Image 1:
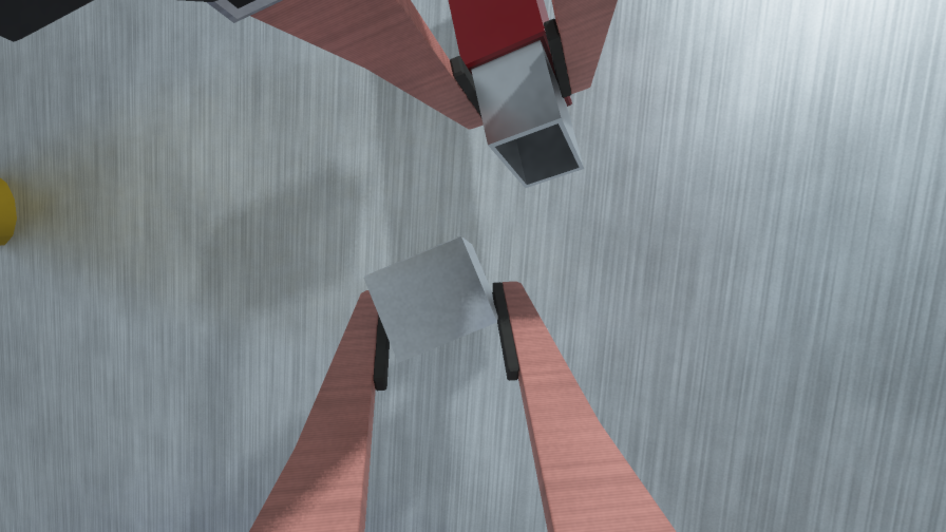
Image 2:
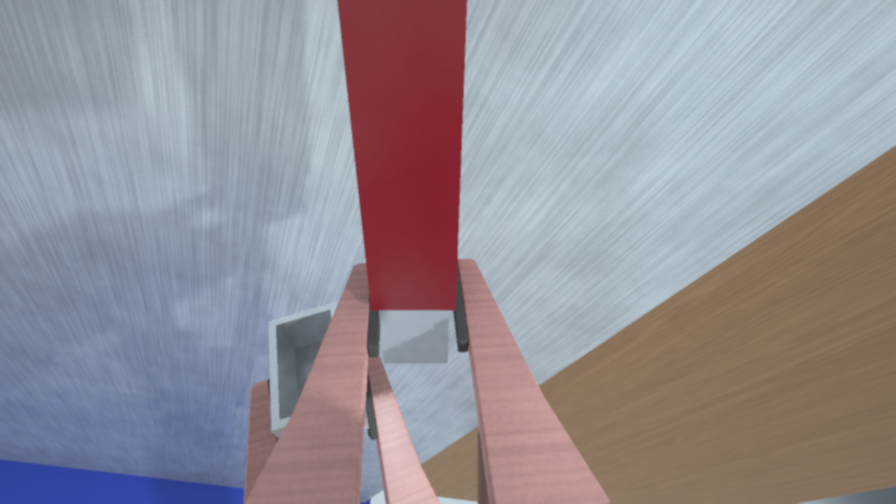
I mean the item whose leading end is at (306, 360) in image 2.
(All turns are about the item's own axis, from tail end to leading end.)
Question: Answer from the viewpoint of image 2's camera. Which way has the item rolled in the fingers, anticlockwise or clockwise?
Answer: Clockwise
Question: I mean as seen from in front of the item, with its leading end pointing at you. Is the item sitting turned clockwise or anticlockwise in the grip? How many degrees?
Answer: Clockwise, 8°
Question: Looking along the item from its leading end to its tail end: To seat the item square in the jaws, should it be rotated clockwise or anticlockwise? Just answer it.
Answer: Anticlockwise
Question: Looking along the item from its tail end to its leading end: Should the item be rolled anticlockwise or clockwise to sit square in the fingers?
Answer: Clockwise
